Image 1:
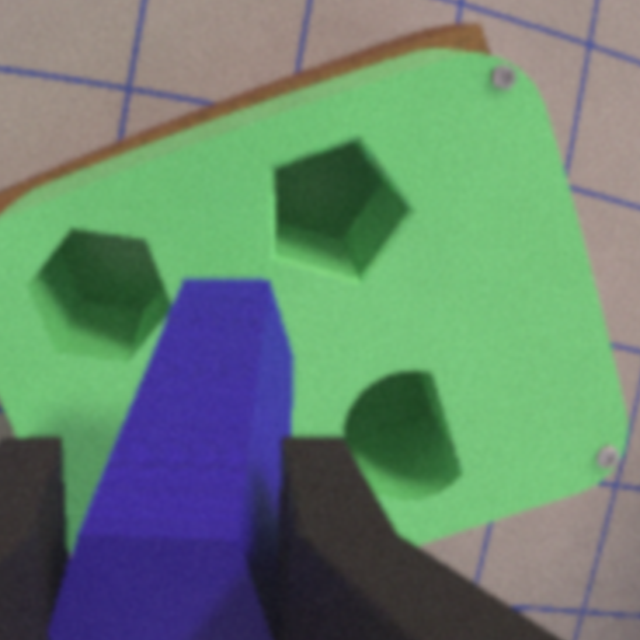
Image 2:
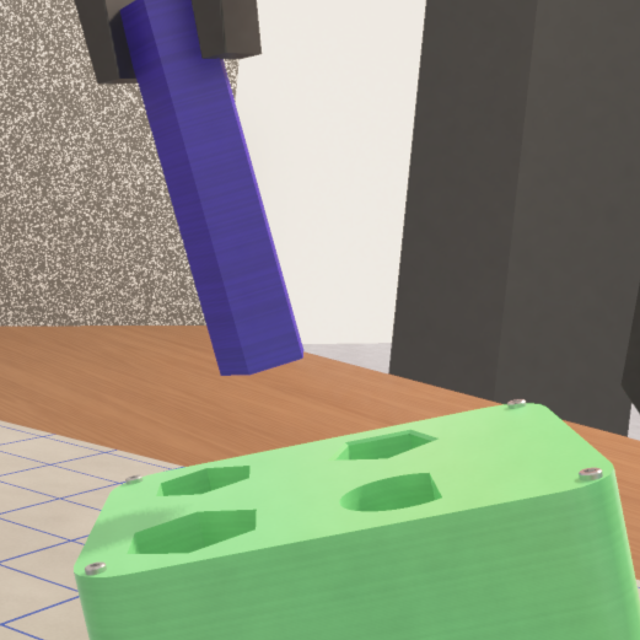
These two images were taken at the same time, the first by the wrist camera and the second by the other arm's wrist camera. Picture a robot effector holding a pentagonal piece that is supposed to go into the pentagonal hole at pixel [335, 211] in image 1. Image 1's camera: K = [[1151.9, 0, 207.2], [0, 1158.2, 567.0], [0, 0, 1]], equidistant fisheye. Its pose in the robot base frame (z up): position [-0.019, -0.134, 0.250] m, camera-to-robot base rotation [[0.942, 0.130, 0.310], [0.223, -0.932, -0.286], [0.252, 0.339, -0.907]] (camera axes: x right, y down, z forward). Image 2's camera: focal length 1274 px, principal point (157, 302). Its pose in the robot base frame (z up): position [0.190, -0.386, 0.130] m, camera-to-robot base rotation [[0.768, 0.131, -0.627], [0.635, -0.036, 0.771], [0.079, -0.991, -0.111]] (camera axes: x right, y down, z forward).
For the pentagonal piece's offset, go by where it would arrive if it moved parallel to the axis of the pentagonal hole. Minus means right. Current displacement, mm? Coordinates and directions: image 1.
17.8 mm

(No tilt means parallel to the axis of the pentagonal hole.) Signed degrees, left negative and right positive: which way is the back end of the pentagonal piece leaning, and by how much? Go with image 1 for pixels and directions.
-3°

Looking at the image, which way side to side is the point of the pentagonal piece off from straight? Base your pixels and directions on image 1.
Right

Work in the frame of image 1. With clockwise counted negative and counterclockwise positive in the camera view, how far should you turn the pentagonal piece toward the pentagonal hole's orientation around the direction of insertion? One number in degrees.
+21°

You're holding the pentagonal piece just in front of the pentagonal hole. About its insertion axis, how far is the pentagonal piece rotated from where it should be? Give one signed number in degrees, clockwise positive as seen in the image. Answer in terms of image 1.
+21°

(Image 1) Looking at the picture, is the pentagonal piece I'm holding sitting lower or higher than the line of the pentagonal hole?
lower

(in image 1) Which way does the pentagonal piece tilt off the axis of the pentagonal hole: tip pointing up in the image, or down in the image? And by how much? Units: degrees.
Up, 1°

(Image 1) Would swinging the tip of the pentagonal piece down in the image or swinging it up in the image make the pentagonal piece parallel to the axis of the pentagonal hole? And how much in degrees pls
Down, 1°
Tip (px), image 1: (226, 334)
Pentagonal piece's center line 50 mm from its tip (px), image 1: (196, 466)
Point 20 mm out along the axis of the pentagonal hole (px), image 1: (346, 232)
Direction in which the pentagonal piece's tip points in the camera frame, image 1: [0.08, -0.47, 0.88]
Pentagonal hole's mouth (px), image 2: (381, 445)
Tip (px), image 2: (266, 363)
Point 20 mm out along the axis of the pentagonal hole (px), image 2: (364, 361)
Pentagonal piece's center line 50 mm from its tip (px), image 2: (206, 149)
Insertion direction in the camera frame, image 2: [0.22, 0.97, 0.08]
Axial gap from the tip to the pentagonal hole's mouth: 25.3 mm
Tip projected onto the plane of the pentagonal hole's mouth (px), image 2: (289, 471)
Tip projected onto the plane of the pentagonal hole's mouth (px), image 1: (227, 295)

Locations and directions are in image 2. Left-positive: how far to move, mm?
-21.8 mm

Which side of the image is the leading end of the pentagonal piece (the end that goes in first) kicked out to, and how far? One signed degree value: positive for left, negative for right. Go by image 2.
-3°

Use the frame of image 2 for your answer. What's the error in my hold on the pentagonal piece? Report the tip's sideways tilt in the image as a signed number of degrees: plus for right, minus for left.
3°
